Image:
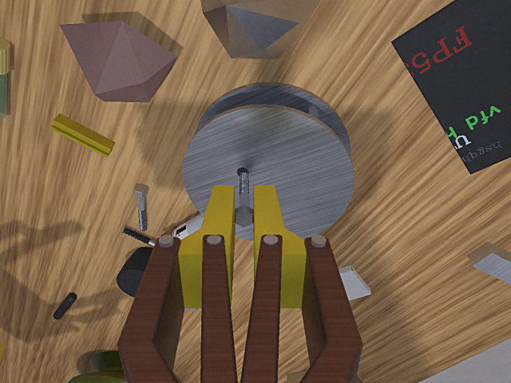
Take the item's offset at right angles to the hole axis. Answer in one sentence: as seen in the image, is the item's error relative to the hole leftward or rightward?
Its error is rightward.
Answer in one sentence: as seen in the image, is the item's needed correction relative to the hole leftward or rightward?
Its needed correction is leftward.
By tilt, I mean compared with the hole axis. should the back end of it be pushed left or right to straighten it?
left
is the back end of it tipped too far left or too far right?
right
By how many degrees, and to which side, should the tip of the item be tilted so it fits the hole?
5° to the right
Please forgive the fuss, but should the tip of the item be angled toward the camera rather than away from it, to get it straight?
Yes
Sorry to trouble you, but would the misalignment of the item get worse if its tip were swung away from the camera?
Yes
